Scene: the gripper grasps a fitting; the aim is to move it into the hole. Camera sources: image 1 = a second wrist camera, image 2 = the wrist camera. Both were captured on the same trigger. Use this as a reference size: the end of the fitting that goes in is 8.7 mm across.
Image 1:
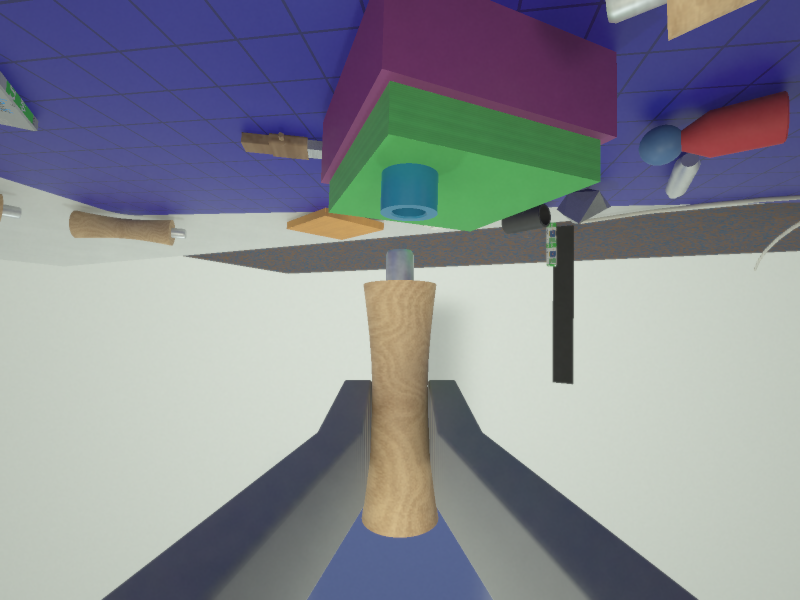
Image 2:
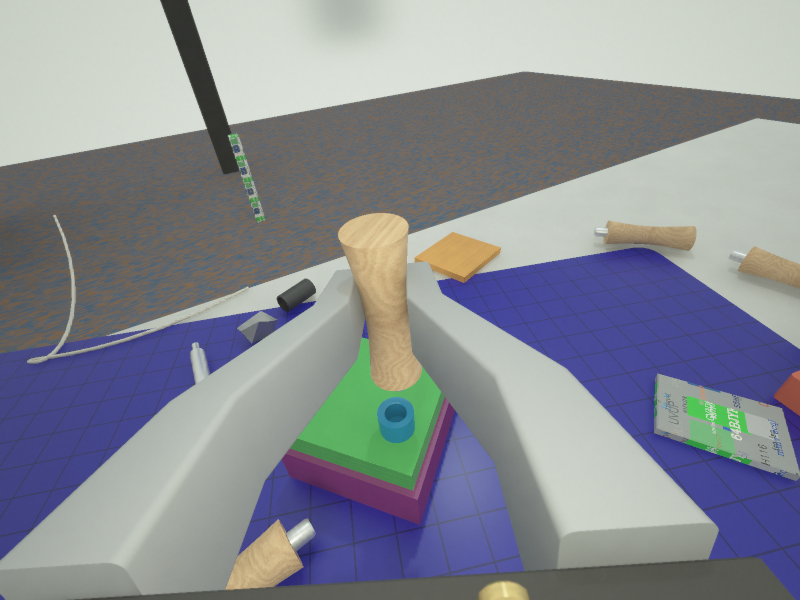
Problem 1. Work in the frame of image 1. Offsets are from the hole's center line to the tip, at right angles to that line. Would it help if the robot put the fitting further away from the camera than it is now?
No

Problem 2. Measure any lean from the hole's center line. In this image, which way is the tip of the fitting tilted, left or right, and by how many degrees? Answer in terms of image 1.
Left, 2 degrees

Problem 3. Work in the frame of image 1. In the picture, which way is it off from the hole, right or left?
left

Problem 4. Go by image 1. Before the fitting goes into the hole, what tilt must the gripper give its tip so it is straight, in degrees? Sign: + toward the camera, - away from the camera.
+2°
